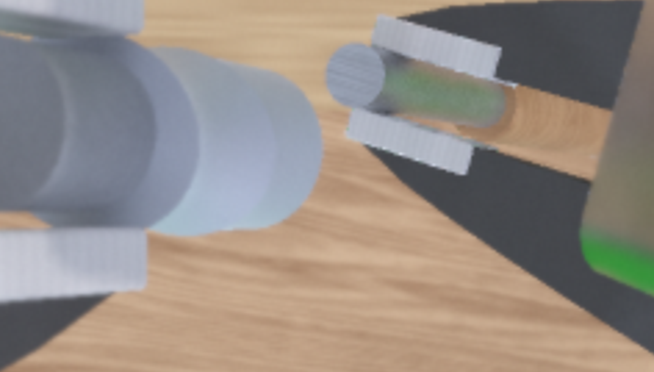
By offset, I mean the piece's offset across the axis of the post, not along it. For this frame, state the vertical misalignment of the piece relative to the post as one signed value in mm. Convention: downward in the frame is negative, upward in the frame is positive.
-11.5 mm
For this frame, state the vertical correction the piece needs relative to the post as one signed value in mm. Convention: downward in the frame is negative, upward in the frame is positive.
+11.5 mm
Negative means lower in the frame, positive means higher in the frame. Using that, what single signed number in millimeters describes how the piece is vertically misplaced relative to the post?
-11.5 mm
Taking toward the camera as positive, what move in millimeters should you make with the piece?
-18.3 mm
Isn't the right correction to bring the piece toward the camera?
No
